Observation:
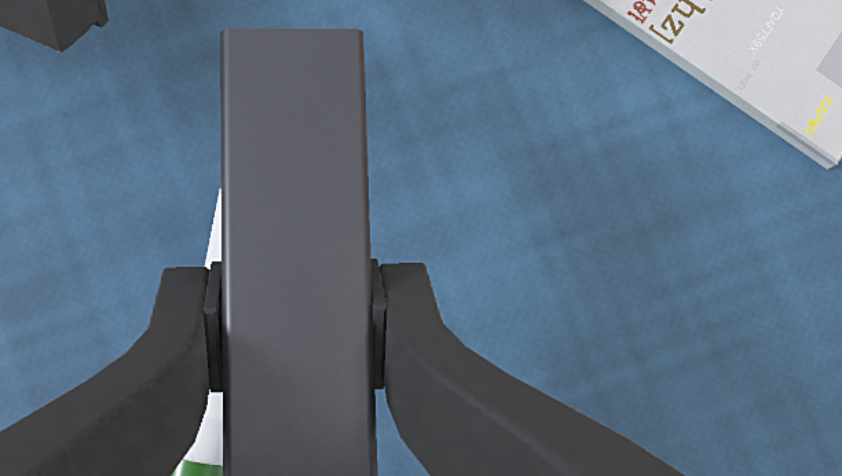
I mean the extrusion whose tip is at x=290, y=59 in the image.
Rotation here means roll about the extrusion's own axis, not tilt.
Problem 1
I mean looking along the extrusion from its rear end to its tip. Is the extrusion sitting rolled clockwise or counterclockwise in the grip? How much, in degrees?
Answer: 2.0 degrees clockwise
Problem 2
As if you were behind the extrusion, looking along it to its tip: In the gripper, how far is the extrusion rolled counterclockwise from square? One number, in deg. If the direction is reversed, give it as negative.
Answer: -2.0
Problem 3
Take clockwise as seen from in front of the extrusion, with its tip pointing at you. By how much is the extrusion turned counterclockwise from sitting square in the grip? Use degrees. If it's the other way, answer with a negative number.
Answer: +2.0
